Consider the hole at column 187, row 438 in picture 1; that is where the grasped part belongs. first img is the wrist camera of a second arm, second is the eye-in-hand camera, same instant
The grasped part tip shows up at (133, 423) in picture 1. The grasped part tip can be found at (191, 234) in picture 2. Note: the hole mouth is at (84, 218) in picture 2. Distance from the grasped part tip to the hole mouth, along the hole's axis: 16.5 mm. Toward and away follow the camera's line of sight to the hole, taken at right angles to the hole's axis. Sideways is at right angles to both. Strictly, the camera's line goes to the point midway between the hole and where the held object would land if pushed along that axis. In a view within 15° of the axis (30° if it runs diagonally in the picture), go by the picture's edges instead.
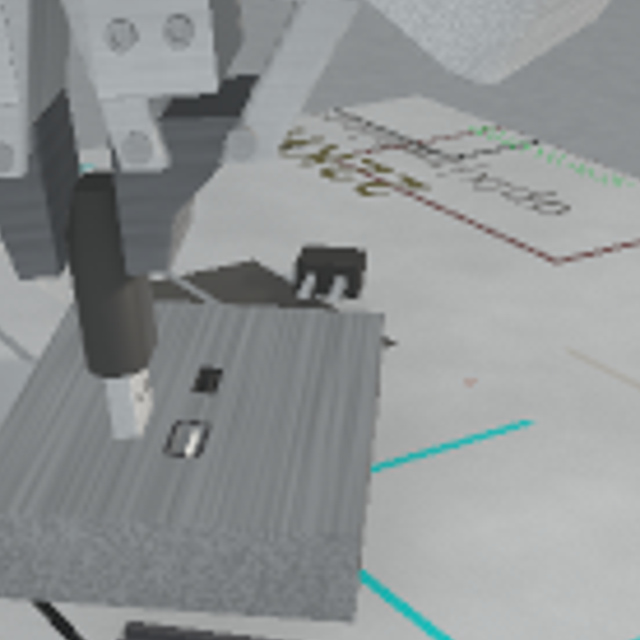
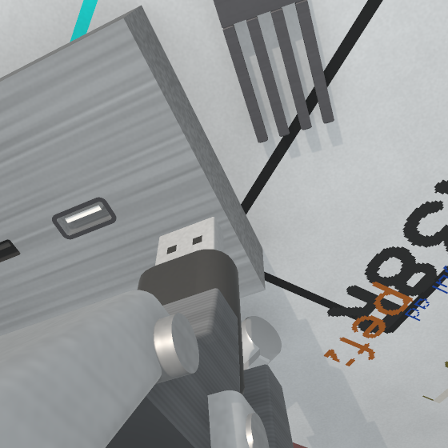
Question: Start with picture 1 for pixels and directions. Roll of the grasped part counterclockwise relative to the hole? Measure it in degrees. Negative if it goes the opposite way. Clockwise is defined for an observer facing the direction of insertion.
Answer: 0

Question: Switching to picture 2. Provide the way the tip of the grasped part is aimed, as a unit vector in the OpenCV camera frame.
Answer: [0.00, -0.58, 0.81]

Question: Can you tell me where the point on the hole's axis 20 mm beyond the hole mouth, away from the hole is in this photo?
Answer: (55, 271)

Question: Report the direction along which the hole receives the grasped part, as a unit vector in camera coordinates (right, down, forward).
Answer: [0.05, -0.51, 0.86]

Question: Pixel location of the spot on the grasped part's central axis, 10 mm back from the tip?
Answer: (188, 269)

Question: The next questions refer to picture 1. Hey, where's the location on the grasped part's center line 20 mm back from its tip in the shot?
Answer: (116, 310)

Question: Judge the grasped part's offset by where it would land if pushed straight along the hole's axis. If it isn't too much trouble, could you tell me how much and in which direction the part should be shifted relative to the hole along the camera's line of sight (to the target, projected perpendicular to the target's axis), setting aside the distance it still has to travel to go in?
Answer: 27 mm away from the camera

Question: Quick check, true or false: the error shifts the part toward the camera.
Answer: True

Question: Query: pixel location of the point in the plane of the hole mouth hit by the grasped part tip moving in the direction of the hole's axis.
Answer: (137, 509)

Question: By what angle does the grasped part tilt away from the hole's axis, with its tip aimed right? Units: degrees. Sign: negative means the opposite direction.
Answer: 6

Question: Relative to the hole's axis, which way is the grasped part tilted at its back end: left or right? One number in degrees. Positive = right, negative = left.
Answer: -6

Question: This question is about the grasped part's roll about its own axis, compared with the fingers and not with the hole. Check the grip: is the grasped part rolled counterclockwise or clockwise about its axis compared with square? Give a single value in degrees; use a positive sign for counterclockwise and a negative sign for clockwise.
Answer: 0

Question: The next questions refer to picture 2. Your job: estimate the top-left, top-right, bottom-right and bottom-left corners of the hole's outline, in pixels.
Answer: (55, 219), (100, 200), (112, 218), (67, 236)

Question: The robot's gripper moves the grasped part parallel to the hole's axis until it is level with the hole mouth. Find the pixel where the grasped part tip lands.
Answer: (198, 193)

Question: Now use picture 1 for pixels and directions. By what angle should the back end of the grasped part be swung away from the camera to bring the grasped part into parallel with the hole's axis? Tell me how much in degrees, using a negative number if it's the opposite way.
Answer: -1

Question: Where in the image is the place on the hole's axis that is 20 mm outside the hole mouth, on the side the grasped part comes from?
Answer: (185, 339)

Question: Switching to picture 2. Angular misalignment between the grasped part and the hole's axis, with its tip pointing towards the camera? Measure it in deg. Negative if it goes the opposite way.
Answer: 4

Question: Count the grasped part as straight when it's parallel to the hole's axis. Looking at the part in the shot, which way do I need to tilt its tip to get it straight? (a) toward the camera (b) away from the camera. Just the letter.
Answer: b
